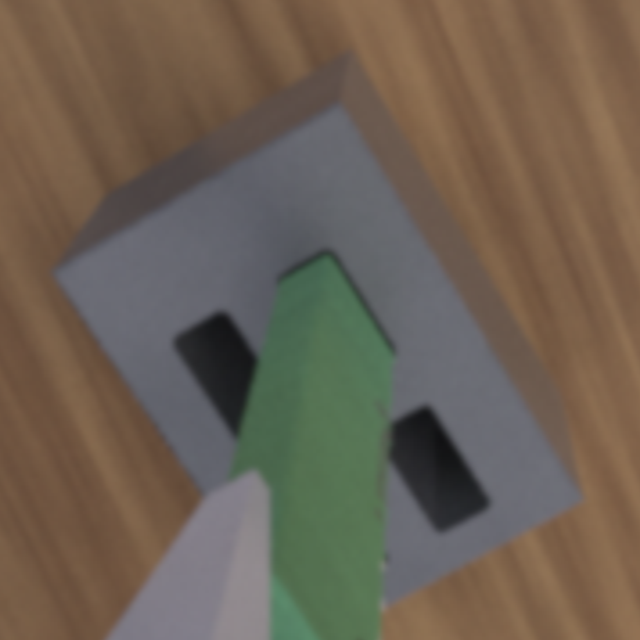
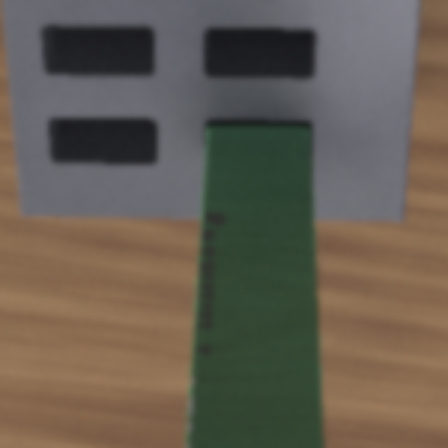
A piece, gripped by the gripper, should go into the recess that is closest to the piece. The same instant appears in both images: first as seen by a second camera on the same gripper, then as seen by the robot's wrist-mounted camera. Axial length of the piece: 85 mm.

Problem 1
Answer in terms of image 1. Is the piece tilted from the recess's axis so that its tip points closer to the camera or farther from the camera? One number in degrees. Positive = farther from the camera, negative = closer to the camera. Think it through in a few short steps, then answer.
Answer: If it were straight, the piece would be seen about 18° from end-on
It's seen about 18° from end-on
Its back end leans 18 - 18 = 0°
Answer: 0

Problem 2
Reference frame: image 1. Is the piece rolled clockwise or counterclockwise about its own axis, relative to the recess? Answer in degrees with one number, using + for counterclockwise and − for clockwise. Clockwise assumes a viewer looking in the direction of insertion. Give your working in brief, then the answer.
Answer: Across its tip, its midline runs from (315, 331) to (357, 307)
Matched to the recess, that would run from (315, 331) to (357, 307)
So it's rolled about 0°
Answer: 0
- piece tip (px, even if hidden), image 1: (336, 319)
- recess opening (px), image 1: (336, 317)
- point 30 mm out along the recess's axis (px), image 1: (323, 407)
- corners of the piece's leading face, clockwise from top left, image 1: (285, 283), (327, 259), (387, 354), (345, 378)
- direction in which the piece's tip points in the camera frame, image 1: [0.00, -0.29, 0.96]
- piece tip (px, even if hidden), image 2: (258, 145)
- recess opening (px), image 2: (259, 143)
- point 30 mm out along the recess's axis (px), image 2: (257, 270)
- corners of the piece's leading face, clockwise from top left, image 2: (211, 127), (306, 128), (305, 163), (211, 161)
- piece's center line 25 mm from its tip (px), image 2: (257, 249)
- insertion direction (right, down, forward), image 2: [0.01, -0.55, 0.84]
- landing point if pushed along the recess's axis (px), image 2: (259, 143)
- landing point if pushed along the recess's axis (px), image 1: (336, 317)
